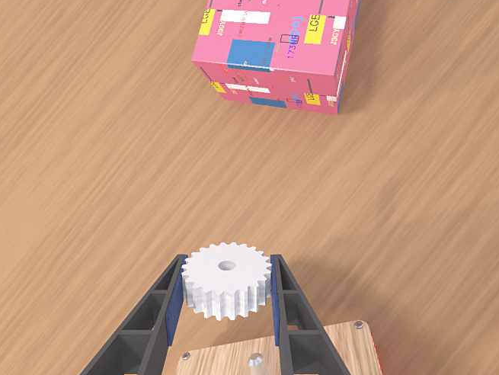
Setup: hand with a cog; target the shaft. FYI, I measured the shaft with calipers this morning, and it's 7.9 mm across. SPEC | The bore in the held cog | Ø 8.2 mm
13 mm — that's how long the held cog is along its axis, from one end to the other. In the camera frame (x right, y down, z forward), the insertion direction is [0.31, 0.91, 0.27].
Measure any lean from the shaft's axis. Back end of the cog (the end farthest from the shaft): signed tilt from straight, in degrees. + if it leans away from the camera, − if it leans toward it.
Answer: -6°
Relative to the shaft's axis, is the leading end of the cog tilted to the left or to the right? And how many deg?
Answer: 17° left
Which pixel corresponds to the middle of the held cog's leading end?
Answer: (227, 288)
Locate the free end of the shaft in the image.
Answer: (254, 356)
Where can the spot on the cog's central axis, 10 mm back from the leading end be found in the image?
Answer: (227, 270)
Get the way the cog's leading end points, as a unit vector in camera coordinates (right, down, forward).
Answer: [0.00, 0.95, 0.30]
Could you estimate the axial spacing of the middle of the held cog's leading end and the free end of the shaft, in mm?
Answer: 42.3
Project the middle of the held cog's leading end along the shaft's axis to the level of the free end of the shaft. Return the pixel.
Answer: (254, 357)
